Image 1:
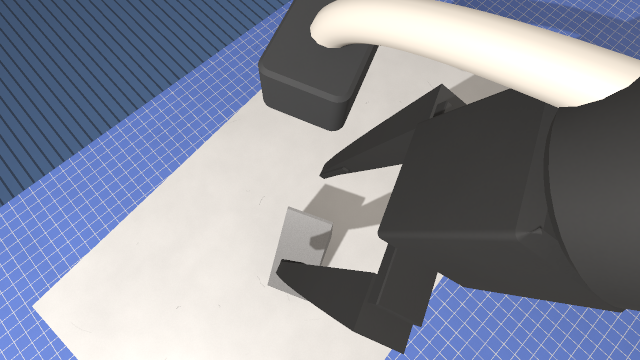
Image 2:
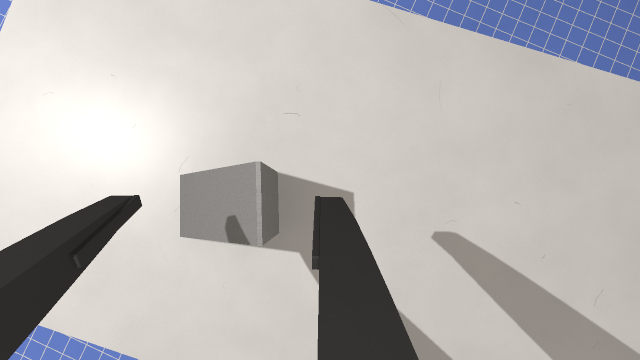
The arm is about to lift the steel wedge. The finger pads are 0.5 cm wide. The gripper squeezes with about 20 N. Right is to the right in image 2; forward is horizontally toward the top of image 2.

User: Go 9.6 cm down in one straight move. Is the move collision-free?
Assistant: No
